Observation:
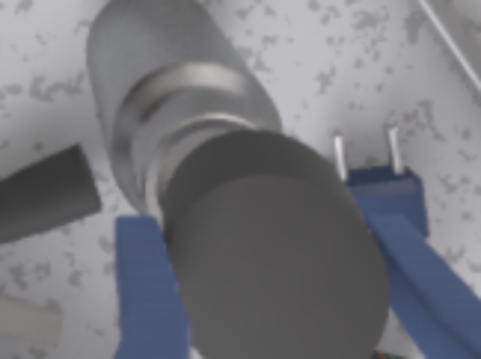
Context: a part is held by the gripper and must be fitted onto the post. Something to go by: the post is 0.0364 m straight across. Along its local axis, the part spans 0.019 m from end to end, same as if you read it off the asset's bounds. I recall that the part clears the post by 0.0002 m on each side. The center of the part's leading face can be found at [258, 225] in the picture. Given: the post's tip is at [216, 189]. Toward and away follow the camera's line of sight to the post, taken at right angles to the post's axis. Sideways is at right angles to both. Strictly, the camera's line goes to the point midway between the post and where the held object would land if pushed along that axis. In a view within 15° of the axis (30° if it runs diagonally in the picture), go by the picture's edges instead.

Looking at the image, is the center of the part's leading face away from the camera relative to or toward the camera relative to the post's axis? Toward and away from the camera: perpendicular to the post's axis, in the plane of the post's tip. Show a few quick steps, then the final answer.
Leading end at [258, 225], post at [216, 189]
Gap along the axis ≈ 27.3 mm
Pushed straight on, it lands at [223, 156]
Its miss has a component of 26.7 px toward the camera
Scale that way ≈ 4.06 px/mm
Offset = 26.7 / 4.06 = 6.6 mm
Answer: Toward

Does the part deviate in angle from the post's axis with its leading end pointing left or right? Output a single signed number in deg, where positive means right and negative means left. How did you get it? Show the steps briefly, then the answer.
Leading end at [258, 225]
10 mm back along its center line: [267, 255]
If it were straight, that would be at [275, 256]
The difference has a component of 6.4 px left
At about 5.06 px/mm, that's 6.4 / 5.06 = 1.3 mm
Its back end leans asin(1.3 / 10) = 7° that way, so its leading end points right
Answer: 7

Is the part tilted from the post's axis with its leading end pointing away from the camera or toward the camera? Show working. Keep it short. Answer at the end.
Leading end at [258, 225]
10 mm back along its center line: [267, 255]
If it were straight, that would be at [275, 256]
The difference has a component of 4.1 px toward the camera
At about 5.06 px/mm, that's 4.1 / 5.06 = 0.8 mm
Its back end leans asin(0.8 / 10) = 5° that way, so its leading end points away from the camera
Answer: Away

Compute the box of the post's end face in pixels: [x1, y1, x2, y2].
[146, 118, 287, 259]

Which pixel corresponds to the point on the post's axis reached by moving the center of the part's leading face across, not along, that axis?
[251, 263]
